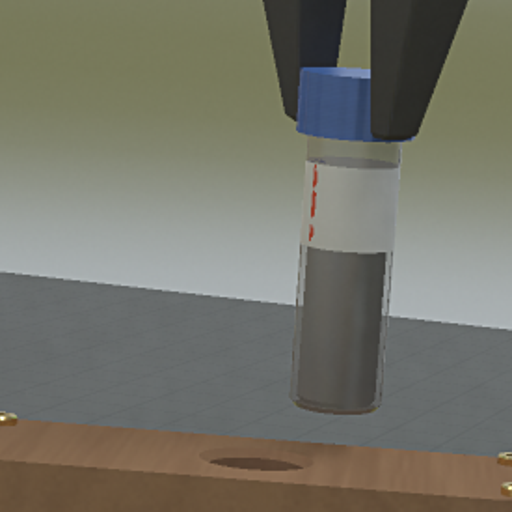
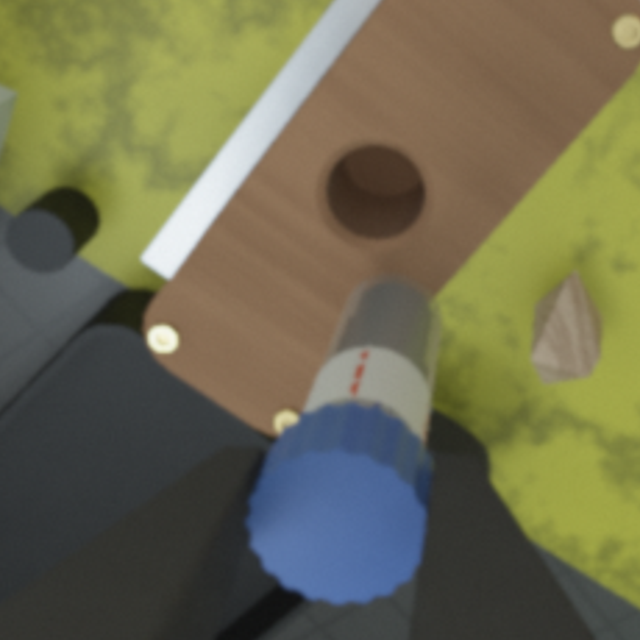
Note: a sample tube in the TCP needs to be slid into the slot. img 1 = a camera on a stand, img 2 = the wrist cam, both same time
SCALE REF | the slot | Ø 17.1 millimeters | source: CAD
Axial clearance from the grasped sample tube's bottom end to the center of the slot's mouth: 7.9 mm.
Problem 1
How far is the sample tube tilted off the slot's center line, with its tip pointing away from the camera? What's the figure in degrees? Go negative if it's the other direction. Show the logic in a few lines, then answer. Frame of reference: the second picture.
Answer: Tip at (393, 317)
50 mm back along its center line: (348, 486)
If it were straight, that would be at (363, 495)
The difference has a component of 5.6 px nearer to the camera
At about 6.96 px/mm, that's 5.6 / 6.96 = 0.8 mm
Its back end leans asin(0.8 / 50) = 1° that way, so its tip points further from the camera
=> 1
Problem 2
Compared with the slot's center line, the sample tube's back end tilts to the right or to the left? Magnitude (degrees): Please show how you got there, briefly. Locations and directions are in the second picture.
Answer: Tip at (393, 317)
50 mm back along its center line: (348, 486)
If it were straight, that would be at (363, 495)
The difference has a component of 16.6 px to the left
At about 8.3 px/mm, that's 16.6 / 8.3 = 2.0 mm
Its back end leans asin(2.0 / 50) = 2° that way, so its tip points to the right
=> left, 2°
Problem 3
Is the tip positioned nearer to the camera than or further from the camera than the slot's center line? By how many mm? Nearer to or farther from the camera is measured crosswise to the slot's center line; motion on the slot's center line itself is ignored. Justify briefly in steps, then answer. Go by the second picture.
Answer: The second picture: tip at (393, 317), slot at (375, 196)
The first picture: tip at (335, 405), slot at (256, 458)
Let g be the gap along the axis, d the offset away from the second picture's camera, and s the offset to the right in the second picture
s ≈ 7.3 mm
In the second picture it looks 18.7 mm out along the axis: 0.33 g + 0.94 d - 0.06 s = 18.7
In the first picture it looks 10.4 mm out along the axis: 0.98 g + 0.07 d + 0.18 s = 10.4
Solving: g = 8.0 mm, d = 17.5 mm
=> further, 17.5 mm
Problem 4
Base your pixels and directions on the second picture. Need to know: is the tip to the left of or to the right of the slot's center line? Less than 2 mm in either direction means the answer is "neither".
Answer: right
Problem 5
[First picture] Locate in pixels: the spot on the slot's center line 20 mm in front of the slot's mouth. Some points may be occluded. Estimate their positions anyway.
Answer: (263, 344)
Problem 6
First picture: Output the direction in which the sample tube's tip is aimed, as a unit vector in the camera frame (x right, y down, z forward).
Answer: [-0.07, 0.97, 0.25]
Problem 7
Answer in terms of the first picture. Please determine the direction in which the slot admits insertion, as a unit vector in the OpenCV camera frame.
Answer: [-0.07, 0.98, 0.21]
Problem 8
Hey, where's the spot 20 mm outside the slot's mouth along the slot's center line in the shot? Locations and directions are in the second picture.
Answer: (363, 238)
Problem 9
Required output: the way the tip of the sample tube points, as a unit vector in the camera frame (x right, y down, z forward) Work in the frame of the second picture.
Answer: [0.06, -0.34, 0.94]
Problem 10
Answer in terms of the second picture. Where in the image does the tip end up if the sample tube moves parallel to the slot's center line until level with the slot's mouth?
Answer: (396, 297)
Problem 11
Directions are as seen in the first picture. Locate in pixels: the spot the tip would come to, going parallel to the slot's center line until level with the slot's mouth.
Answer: (331, 449)
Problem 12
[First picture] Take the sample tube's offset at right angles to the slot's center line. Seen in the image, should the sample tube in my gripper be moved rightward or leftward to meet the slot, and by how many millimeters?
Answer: Leftward, 13.2 mm
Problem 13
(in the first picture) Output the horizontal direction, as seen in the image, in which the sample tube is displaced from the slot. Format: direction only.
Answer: right
